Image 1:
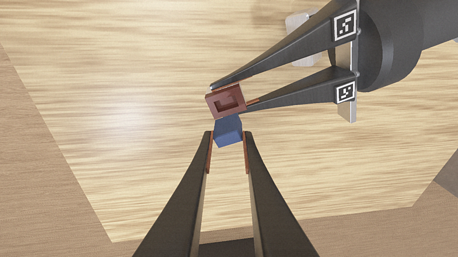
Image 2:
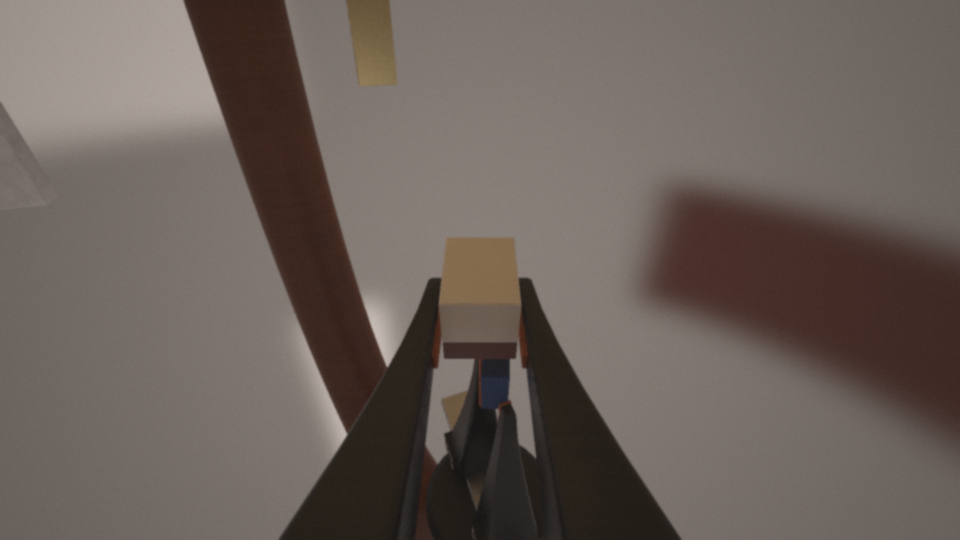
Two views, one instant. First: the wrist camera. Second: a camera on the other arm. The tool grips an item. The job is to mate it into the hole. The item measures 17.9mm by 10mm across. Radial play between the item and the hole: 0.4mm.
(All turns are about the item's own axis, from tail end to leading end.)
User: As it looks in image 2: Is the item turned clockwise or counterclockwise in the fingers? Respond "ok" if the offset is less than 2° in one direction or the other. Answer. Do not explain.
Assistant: Clockwise
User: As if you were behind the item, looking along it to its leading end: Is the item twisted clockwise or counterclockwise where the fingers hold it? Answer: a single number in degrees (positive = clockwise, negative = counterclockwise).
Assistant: -24
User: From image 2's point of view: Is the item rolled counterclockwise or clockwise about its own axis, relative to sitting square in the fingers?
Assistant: Clockwise
